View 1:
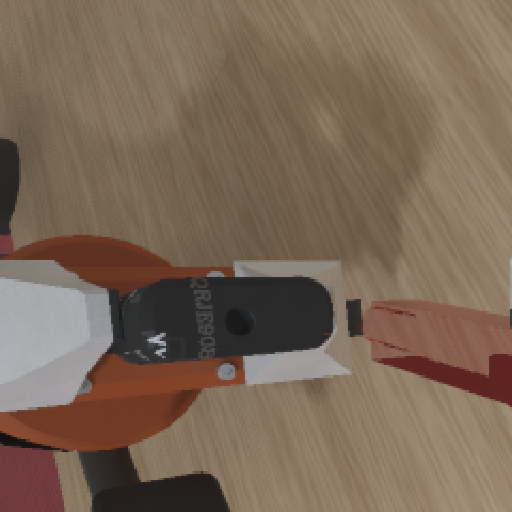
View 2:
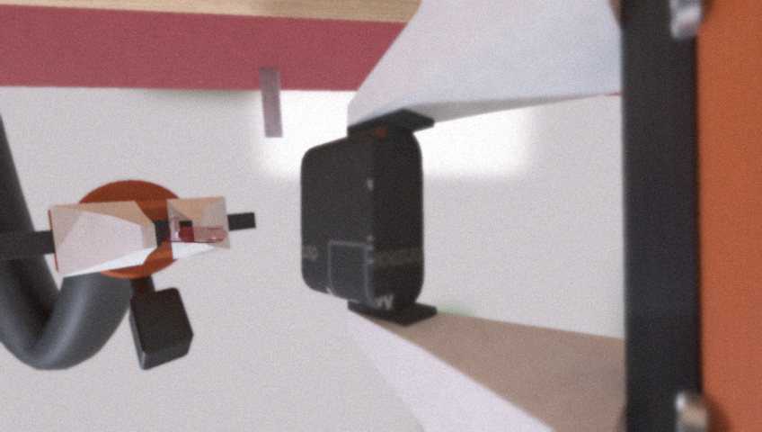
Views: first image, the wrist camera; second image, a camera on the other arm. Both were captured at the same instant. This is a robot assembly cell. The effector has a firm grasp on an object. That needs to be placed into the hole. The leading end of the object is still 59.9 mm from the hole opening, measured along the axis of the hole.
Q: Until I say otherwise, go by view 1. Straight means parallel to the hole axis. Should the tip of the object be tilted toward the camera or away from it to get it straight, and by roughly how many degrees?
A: Toward the camera, 3°

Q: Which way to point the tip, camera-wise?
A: Toward the camera.

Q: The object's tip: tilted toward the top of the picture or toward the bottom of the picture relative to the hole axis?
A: up

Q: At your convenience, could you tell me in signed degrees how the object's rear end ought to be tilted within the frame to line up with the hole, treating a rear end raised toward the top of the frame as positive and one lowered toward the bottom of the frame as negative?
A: +11°

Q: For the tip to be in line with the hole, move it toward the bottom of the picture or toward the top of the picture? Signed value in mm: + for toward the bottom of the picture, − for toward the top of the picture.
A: -4.1

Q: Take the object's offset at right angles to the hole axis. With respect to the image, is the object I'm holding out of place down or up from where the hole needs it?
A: down

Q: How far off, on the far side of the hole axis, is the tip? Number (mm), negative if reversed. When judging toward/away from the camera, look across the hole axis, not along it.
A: -4.7
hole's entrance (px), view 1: [239, 321]
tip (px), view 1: [375, 324]
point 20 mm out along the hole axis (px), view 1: [281, 313]
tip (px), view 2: [221, 234]
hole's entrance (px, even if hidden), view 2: [319, 224]
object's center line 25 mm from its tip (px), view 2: [189, 234]
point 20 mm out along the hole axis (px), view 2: [282, 224]
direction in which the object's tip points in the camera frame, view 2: [0.83, -0.03, -0.56]
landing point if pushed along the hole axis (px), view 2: [303, 242]
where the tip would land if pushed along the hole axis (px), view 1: [219, 347]
